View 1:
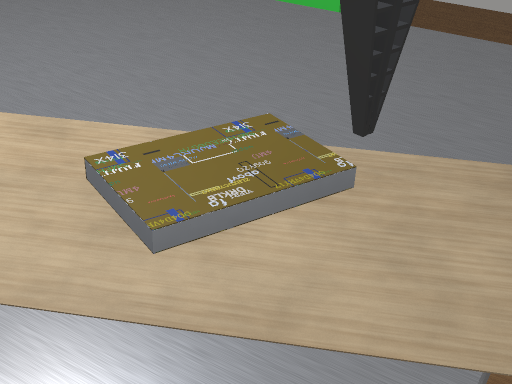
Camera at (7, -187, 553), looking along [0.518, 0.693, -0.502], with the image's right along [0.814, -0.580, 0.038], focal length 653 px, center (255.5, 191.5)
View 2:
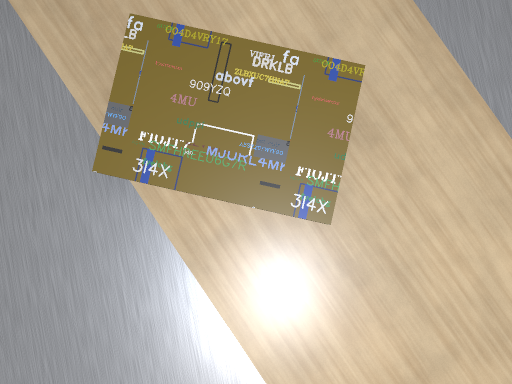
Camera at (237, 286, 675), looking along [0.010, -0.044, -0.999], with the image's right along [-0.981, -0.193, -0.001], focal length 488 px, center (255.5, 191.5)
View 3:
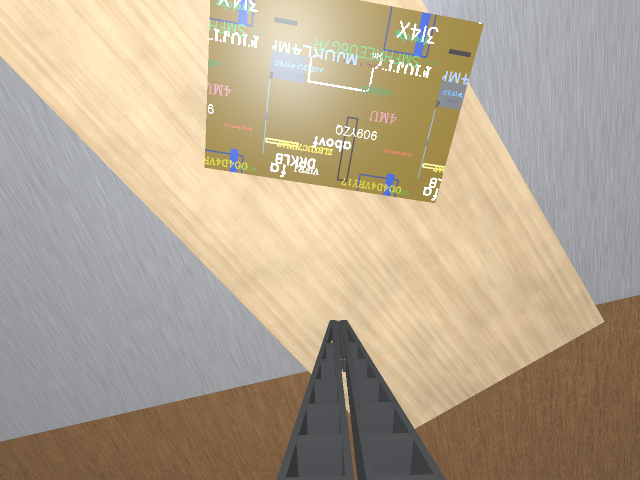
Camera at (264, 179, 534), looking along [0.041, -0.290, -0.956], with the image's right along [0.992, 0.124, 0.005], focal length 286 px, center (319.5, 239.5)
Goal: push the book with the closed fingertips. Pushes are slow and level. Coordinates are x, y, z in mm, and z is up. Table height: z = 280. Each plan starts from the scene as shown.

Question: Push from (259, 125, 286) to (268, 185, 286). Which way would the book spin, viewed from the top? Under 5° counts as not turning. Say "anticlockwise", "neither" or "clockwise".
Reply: neither

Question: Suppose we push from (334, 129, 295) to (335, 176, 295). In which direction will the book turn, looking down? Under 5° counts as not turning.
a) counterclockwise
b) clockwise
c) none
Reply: a

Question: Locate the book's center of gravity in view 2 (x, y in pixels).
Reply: (230, 120)

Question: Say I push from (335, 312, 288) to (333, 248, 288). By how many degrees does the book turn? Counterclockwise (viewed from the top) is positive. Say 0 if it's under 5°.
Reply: -14

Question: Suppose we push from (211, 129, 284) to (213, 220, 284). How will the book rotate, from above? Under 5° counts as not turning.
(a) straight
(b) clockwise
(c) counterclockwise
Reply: b

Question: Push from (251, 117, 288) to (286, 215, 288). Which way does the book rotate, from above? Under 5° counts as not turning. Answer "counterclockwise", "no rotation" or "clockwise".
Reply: counterclockwise

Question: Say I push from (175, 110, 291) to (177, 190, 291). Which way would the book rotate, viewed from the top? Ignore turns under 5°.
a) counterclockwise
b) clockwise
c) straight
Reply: b

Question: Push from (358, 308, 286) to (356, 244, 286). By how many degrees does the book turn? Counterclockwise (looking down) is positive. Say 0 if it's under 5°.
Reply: -16
